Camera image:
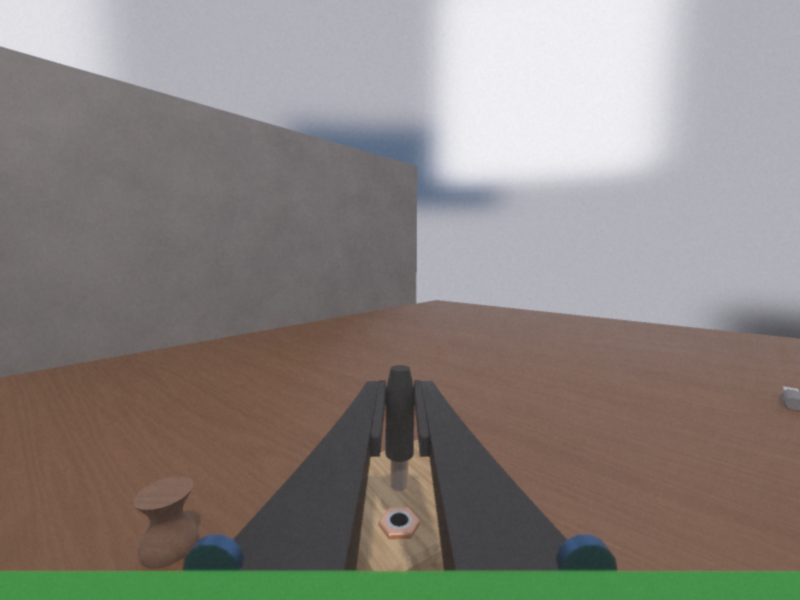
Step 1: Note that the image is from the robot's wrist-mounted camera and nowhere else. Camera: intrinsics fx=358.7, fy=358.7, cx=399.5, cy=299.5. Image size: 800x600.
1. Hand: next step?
It's lined up and straight, so guide it straight in.
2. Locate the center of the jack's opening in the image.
(399,519)
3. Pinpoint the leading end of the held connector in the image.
(399,487)
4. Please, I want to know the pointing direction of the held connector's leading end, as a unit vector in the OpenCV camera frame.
[-0.01, 0.99, 0.14]
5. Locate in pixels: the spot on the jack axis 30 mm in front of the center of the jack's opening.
(399,427)
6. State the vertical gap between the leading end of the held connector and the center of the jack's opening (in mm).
11 mm
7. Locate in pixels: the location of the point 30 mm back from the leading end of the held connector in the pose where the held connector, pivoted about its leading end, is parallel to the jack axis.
(399,392)
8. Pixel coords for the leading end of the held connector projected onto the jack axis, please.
(399,487)
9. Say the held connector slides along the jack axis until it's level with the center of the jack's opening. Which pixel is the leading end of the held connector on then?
(399,519)
